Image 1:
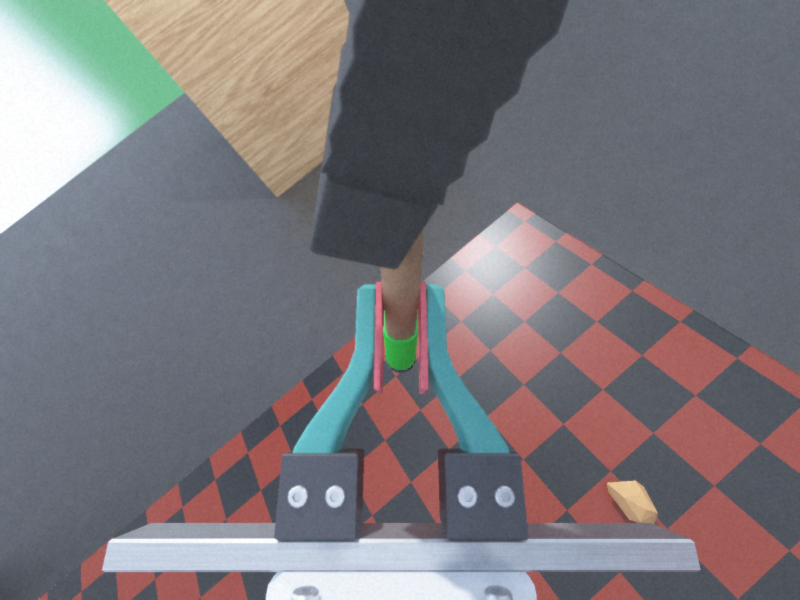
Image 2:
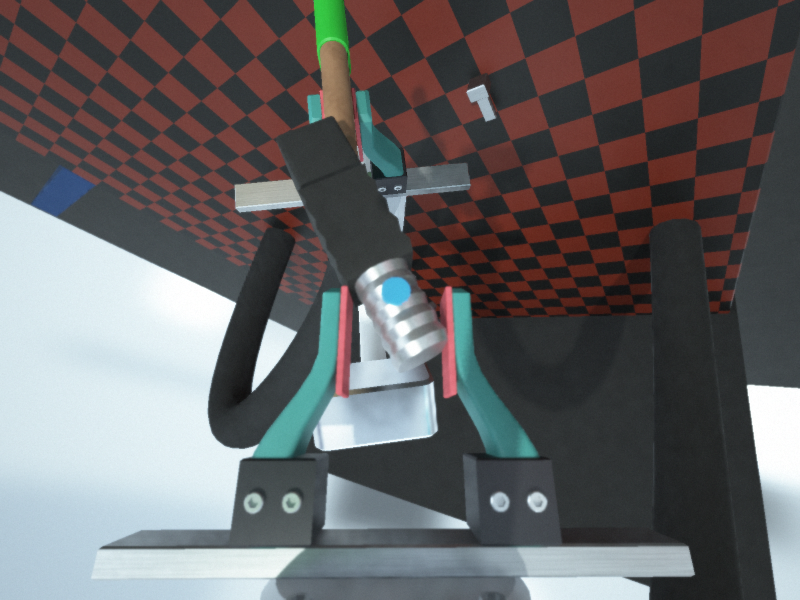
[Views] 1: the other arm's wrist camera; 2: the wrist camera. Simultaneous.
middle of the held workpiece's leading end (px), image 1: [358, 215]
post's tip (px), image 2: [342, 151]
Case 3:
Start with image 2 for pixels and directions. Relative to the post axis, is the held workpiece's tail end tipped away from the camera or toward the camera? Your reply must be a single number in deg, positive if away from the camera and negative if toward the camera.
-3.5
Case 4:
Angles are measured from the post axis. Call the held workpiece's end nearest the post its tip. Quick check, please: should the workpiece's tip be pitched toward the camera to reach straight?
Yes
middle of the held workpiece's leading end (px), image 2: [313, 155]
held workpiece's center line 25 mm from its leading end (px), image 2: [344, 212]
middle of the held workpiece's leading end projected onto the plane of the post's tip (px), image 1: [360, 226]
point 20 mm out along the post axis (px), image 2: [347, 200]
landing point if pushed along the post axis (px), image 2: [313, 147]
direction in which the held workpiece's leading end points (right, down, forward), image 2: [-0.46, -0.83, 0.31]
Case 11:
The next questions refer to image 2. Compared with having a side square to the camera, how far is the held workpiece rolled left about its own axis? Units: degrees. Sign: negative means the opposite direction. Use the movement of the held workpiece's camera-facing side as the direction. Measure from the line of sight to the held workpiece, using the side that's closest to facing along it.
-9.0
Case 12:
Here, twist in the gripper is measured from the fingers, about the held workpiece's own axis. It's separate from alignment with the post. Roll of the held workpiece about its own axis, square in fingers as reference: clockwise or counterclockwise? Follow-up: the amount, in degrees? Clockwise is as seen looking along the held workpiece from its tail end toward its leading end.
0.3° counterclockwise
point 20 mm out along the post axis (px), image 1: [401, 167]
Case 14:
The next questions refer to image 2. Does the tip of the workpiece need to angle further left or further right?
Further right
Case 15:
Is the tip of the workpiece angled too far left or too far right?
Too far left
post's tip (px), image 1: [401, 237]
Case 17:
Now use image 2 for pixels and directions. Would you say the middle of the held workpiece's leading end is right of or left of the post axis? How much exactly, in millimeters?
10 mm left
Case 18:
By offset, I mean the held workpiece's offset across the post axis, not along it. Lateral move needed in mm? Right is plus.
10 mm
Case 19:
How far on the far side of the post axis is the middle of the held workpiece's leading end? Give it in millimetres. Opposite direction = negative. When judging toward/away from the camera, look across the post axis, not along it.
-2
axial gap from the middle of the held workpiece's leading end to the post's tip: 4 mm
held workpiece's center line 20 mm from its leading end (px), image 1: [386, 143]
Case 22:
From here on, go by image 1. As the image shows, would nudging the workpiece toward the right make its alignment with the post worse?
No
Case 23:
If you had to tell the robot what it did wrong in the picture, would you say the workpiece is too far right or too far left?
I'd say it's too far left.
